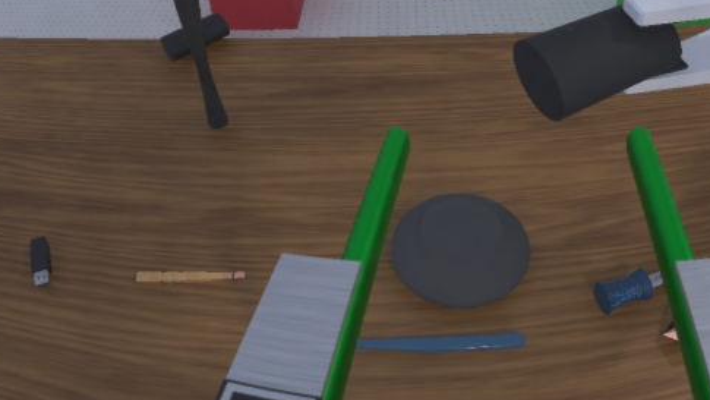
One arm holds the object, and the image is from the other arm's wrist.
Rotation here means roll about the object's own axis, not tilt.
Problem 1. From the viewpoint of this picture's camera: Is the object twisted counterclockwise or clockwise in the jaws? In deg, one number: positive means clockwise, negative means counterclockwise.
25
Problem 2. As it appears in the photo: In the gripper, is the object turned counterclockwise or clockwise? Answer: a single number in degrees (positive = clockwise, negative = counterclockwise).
25
